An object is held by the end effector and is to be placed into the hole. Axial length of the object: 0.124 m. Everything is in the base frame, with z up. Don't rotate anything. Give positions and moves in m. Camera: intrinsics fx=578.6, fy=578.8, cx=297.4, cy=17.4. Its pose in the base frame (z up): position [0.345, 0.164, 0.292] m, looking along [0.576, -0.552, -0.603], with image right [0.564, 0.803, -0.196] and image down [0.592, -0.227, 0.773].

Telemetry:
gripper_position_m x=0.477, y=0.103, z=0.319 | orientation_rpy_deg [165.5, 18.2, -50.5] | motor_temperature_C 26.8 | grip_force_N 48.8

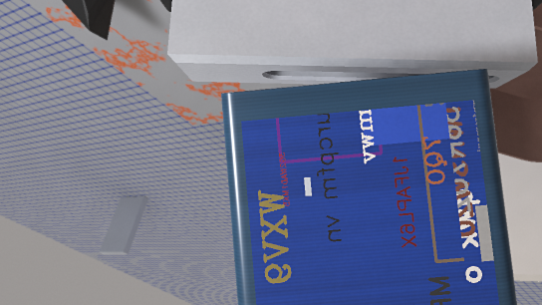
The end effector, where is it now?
x=0.477, y=0.103, z=0.319
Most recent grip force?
48.8 N
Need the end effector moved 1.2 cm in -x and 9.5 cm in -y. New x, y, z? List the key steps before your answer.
Now at x=0.477, y=0.103, z=0.319
Move by x=-0.012, y=-0.095, z=0.000
x: 0.477 - 0.012 = 0.465
y: 0.103 - 0.095 = 0.008
z: 0.319 + 0.000 = 0.319
Final answer: x=0.465, y=0.008, z=0.319
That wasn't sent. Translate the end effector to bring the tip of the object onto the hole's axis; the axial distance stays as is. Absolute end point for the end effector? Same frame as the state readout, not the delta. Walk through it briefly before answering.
Now at x=0.477, y=0.103, z=0.319
Move by x=0.018, y=-0.005, z=-0.008
x: 0.477 + 0.018 = 0.495
y: 0.103 - 0.005 = 0.098
z: 0.319 - 0.008 = 0.311
Final answer: x=0.495, y=0.098, z=0.311
